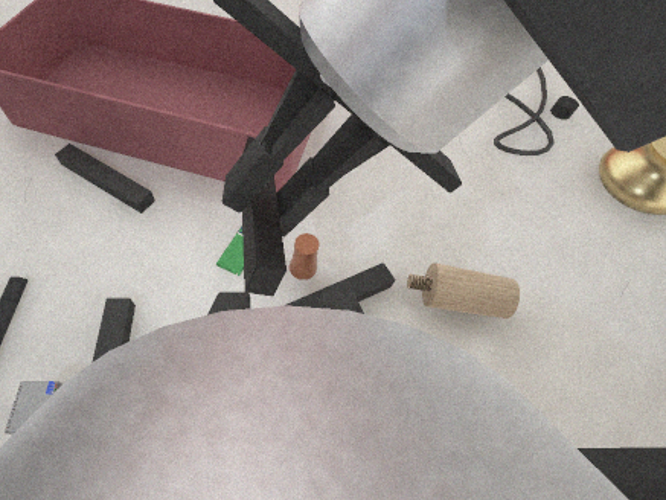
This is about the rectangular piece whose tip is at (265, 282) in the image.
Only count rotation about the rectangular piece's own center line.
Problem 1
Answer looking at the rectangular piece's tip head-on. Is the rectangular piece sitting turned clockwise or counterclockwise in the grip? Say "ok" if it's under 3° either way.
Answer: counterclockwise

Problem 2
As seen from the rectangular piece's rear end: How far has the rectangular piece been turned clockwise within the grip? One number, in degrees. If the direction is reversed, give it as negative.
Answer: 18

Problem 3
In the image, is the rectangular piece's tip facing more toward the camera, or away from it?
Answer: toward

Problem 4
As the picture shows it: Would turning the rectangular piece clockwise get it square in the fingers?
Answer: yes

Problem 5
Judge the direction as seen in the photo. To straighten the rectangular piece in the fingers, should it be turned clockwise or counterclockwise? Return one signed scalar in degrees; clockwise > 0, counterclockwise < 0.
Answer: 18
